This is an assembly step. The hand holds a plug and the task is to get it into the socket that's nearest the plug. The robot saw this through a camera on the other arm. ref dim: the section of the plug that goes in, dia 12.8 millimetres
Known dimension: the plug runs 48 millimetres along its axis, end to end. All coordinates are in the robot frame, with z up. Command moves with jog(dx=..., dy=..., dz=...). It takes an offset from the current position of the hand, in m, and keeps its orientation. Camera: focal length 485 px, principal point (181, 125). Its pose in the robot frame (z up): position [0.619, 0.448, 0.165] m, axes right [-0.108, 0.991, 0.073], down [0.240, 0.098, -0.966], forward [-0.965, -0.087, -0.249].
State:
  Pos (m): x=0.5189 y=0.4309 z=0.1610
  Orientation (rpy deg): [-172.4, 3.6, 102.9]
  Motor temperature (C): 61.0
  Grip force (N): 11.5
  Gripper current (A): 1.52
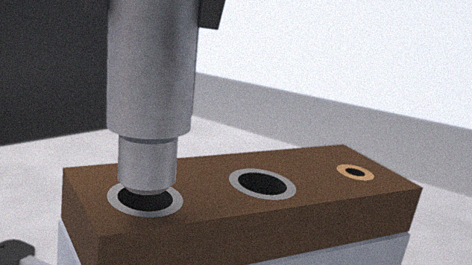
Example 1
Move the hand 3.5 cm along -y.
jog(dx=0.0000, dy=-0.0350, dz=0.0000)
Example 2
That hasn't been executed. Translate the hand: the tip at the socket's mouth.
jog(dx=-0.0084, dy=-0.0015, dz=-0.0062)
